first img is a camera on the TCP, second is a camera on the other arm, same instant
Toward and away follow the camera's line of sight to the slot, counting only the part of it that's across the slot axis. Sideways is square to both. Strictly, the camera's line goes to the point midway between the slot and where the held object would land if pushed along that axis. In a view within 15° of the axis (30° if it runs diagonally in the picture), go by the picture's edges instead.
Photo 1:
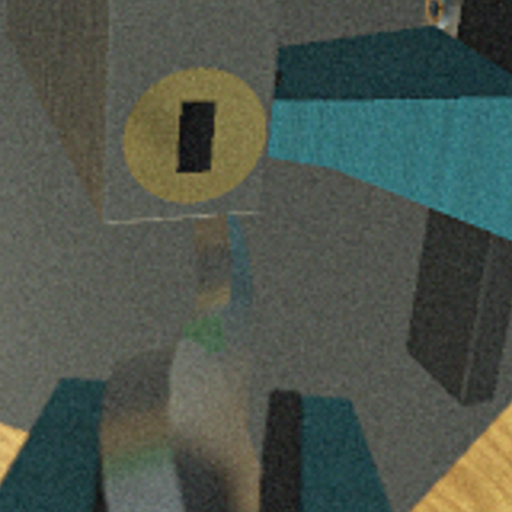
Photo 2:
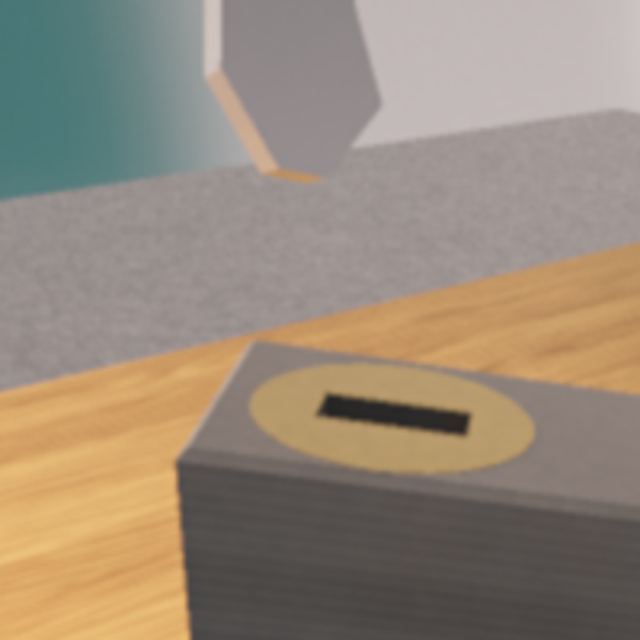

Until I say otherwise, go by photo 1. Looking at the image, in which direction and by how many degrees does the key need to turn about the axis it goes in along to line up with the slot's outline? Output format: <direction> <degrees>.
clockwise 24

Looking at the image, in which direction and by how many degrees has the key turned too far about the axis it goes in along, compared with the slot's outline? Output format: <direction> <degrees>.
counterclockwise 24

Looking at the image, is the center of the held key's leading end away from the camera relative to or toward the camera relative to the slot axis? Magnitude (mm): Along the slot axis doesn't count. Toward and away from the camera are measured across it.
Away, 3.4 mm

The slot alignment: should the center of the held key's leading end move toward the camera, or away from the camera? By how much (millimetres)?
Toward, 3.4 mm

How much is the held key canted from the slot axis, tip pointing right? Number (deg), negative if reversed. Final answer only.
17

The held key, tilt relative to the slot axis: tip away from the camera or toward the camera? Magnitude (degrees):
Away, 11°

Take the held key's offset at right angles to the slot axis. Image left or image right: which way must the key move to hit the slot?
Image right

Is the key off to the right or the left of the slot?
It's off to the left.

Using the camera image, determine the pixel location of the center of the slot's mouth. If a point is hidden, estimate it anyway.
(196, 136)

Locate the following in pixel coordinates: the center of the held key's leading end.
(224, 232)

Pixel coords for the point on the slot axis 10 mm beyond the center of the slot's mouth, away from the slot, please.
(232, 189)

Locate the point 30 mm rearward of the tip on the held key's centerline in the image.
(205, 465)

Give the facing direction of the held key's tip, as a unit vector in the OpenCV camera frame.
[-0.08, -0.51, 0.86]

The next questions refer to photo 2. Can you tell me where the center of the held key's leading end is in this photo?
(293, 176)

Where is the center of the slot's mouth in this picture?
(395, 415)

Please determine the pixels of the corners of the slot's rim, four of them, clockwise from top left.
(325, 393), (472, 413), (467, 438), (314, 418)

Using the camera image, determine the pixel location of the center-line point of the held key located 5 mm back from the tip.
(297, 33)

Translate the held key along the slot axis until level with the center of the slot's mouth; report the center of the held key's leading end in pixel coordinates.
(298, 401)

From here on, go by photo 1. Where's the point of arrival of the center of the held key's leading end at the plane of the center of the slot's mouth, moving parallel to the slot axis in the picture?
(192, 182)
